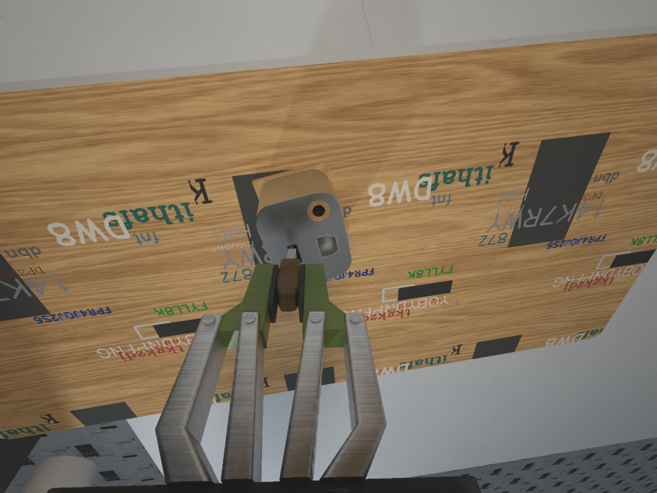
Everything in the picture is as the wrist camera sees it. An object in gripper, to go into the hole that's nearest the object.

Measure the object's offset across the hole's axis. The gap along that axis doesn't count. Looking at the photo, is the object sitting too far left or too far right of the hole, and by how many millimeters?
Too far left, 1 mm
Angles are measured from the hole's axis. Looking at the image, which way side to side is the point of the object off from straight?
Right
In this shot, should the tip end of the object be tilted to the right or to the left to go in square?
It should be tilted to the left.
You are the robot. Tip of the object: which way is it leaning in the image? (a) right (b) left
a
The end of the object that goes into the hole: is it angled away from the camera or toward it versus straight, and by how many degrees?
Away from the camera, 5°
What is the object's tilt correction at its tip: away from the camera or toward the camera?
The tip needs 5° toward the camera.
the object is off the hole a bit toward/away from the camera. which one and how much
toward, 5 mm
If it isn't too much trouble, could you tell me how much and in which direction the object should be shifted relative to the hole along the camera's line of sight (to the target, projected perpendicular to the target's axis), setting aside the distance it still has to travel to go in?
5 mm away from the camera
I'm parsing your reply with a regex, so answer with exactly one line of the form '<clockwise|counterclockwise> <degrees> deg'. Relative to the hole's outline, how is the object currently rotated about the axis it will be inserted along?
clockwise 13 deg
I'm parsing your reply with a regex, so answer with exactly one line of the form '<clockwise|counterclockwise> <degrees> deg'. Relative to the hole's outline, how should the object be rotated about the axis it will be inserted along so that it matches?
counterclockwise 13 deg
